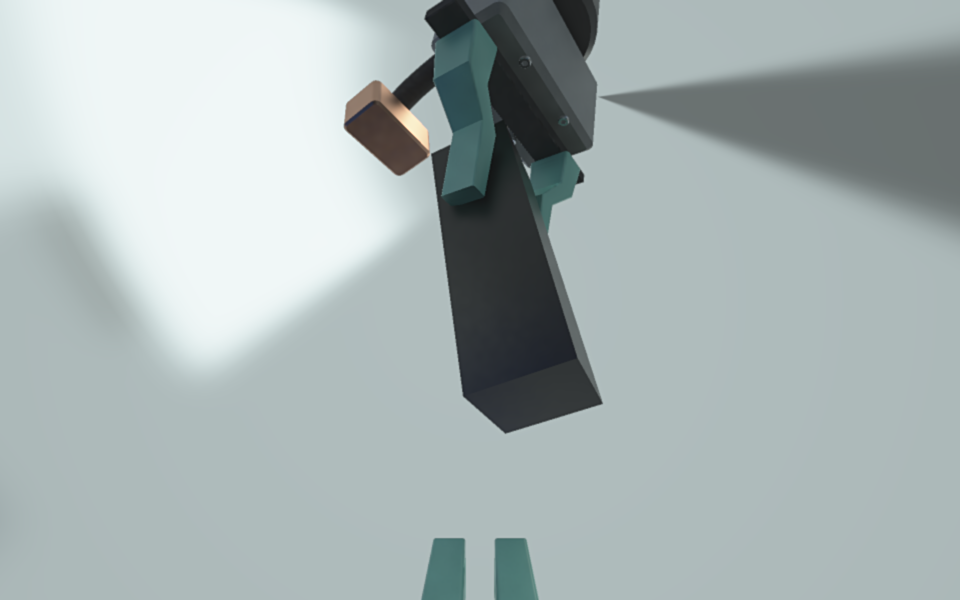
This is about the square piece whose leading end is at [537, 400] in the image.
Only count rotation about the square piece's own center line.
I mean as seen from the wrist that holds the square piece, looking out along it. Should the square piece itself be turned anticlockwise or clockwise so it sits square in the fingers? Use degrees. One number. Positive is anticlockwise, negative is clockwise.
-12
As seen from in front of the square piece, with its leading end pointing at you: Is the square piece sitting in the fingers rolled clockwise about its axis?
yes
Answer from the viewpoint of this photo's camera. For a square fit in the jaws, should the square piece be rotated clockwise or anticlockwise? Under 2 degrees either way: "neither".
anticlockwise
